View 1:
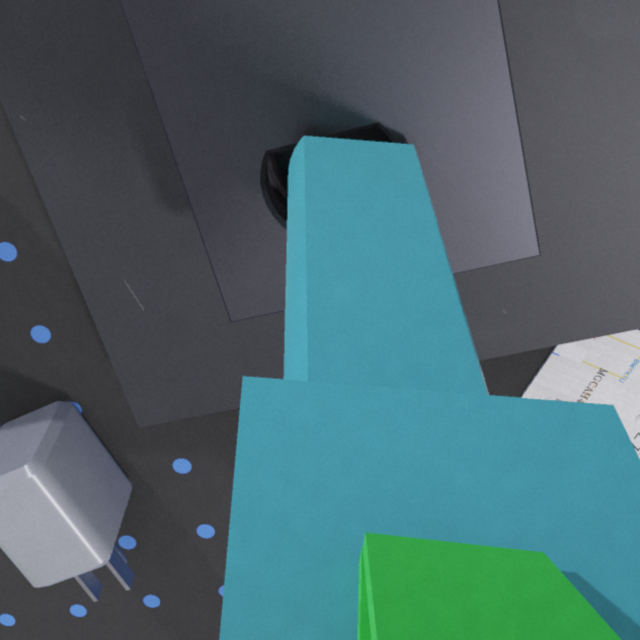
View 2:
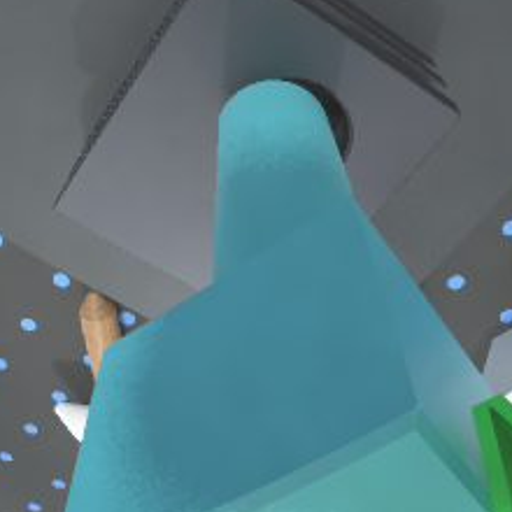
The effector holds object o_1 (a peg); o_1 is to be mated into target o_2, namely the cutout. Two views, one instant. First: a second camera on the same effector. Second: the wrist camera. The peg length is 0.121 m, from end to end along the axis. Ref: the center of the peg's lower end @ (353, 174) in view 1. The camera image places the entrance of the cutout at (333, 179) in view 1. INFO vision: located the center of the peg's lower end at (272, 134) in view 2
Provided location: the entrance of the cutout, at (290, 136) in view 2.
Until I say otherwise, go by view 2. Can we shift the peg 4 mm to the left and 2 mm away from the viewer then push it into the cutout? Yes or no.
No. That move goes the wrong way. Tilt the peg's back end 3 degrees to the left and 5 degrees away from the viewer, pivoting on its tip. Twist it 20 degrees anticlockwise, as seen from its back end. Shift the peg 4 mm to the right and 2 mm away from the viewer. Then push it straight in.
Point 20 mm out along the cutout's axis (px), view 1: (333, 217)
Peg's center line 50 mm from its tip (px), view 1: (373, 325)
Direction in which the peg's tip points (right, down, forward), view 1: [0.03, -0.52, 0.86]
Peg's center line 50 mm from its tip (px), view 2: (287, 241)
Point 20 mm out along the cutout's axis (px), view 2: (291, 179)
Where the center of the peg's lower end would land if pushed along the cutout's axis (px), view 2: (272, 129)
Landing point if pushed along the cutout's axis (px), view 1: (353, 170)
